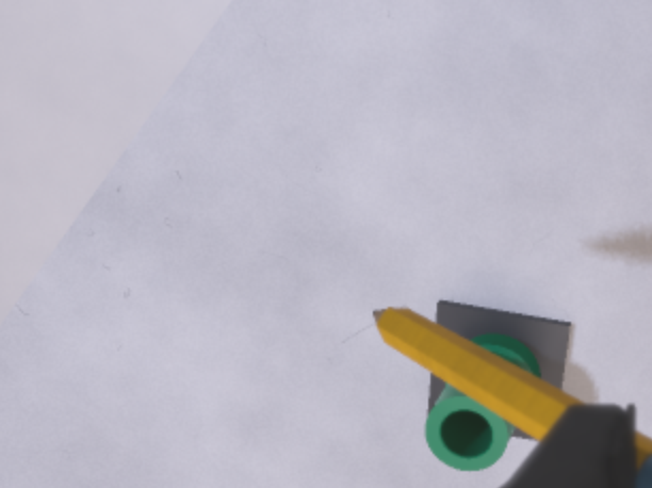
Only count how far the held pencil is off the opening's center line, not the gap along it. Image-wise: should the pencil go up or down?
Down

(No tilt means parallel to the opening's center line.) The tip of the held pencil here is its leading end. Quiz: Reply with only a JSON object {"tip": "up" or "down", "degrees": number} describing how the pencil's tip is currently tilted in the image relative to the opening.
{"tip": "down", "degrees": 5}

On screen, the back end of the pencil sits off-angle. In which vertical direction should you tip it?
Down

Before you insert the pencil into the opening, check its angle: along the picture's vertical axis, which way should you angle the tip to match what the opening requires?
Up

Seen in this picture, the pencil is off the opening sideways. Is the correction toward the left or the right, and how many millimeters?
Toward the right, 6.5 mm

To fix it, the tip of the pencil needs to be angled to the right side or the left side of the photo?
It needs to be angled to the right side.
